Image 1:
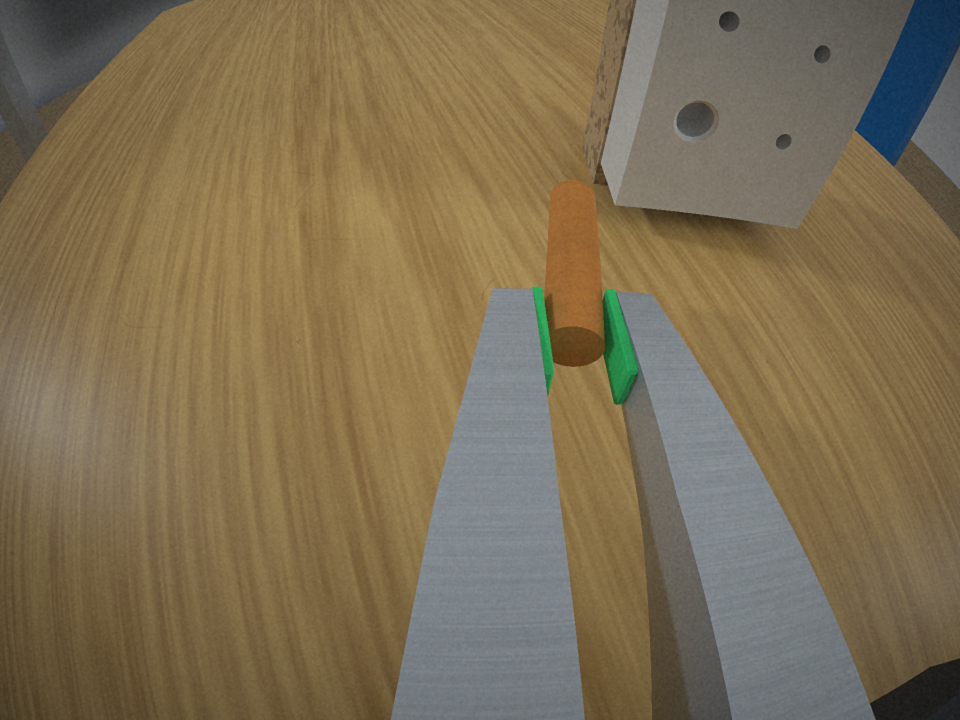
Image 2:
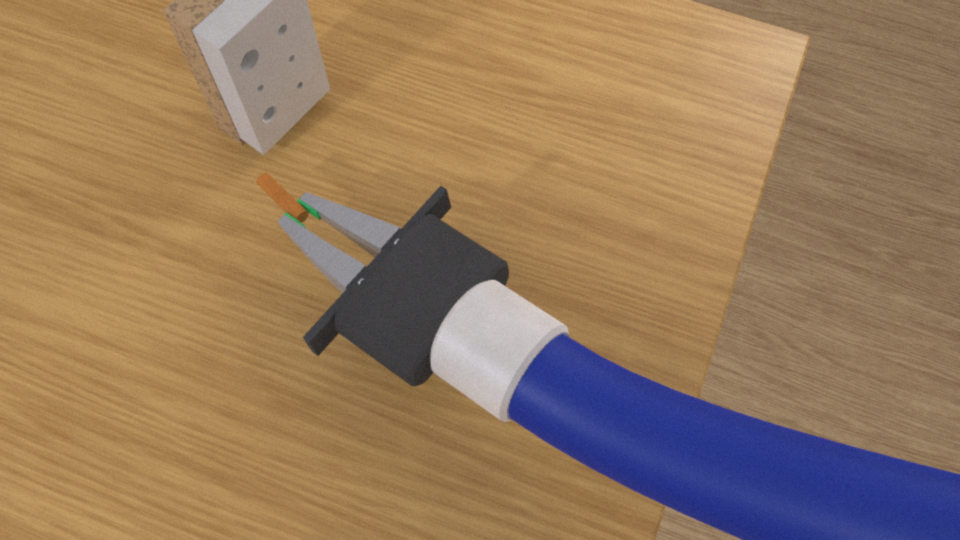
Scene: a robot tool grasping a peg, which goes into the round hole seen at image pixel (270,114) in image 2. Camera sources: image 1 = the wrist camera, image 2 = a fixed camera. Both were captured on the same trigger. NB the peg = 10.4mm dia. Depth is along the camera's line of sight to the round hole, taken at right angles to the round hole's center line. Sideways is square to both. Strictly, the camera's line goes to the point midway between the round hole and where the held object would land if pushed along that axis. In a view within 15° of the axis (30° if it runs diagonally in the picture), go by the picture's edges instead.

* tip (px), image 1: (572, 199)
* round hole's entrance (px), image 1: (696, 121)
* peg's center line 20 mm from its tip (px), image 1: (573, 255)
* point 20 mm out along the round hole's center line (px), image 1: (725, 164)
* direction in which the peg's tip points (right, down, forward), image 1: [0.14, -0.79, 0.60]
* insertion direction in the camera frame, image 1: [-0.01, -0.84, 0.54]
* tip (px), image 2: (262, 178)
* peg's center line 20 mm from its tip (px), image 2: (280, 196)
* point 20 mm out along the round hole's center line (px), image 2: (291, 129)
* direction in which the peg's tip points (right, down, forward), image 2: [-0.69, -0.63, 0.37]
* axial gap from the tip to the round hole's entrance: 23.5 mm
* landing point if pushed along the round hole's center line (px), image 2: (237, 160)
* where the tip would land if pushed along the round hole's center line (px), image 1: (559, 145)
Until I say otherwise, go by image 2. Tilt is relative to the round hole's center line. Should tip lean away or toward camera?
toward
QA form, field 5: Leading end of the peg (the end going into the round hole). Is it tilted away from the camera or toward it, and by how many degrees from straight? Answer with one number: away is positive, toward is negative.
6.8°
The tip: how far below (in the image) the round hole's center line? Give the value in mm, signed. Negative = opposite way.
38.0
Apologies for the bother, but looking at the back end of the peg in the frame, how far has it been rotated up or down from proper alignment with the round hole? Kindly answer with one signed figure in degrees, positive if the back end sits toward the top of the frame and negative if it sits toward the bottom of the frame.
-6.6°
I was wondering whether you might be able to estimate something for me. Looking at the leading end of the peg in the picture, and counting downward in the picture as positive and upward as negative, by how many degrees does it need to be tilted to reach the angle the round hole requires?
+6.6°
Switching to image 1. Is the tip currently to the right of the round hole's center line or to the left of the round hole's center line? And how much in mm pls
36.5 mm left
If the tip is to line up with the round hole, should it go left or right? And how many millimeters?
36.5 mm right
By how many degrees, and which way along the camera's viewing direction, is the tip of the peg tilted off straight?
8.5° away from the camera
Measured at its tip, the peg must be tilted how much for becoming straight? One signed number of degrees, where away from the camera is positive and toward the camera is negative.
-8.5°
